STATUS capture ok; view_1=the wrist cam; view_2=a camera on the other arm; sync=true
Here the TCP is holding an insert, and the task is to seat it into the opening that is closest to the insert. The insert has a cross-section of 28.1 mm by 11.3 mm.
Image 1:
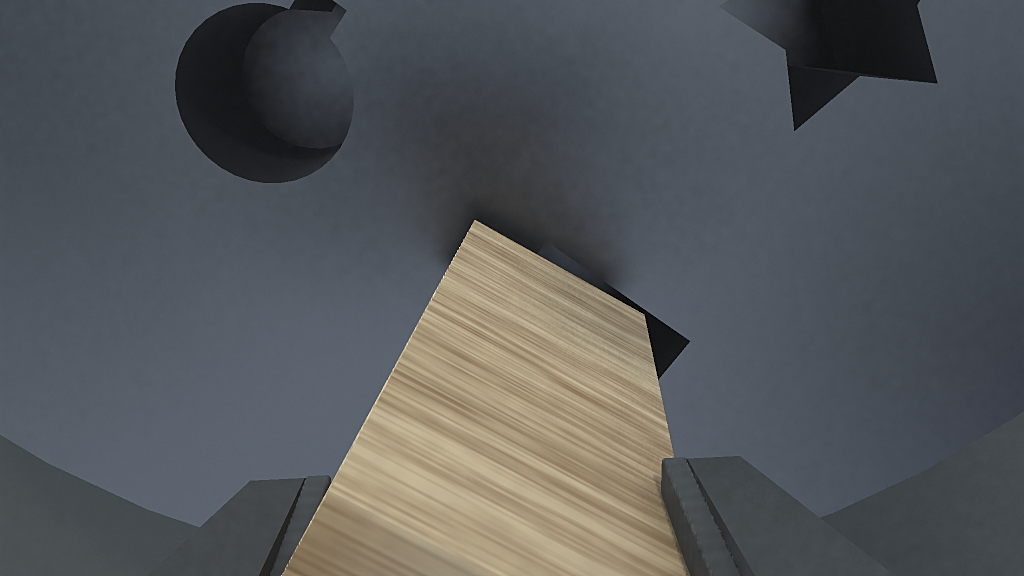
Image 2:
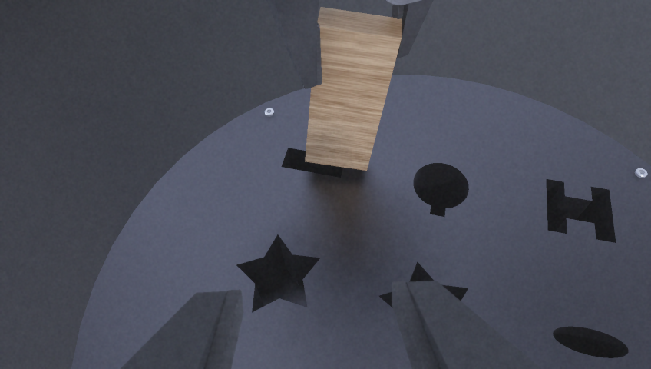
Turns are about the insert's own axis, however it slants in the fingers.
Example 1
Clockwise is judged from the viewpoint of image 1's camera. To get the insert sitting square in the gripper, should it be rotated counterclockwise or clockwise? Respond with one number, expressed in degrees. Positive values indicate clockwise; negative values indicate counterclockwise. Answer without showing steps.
-31

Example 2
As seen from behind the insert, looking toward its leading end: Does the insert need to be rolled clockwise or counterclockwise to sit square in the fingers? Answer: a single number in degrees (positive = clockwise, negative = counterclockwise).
-31
